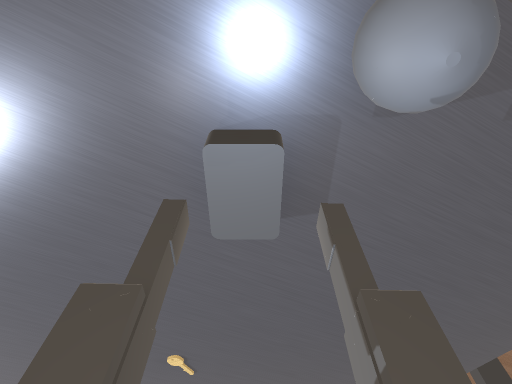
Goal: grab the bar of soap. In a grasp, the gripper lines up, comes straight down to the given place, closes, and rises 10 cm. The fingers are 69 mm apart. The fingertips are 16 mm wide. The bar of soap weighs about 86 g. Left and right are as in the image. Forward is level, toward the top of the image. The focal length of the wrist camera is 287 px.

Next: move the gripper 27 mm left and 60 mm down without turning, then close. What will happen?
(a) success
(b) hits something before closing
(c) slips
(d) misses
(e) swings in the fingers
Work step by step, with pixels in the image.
Open fingertips: (166, 158) and (264, 160)
Their height above the table: 14 mm
Way in: a finger hits the bar of soap at (266, 157).
Answer: b
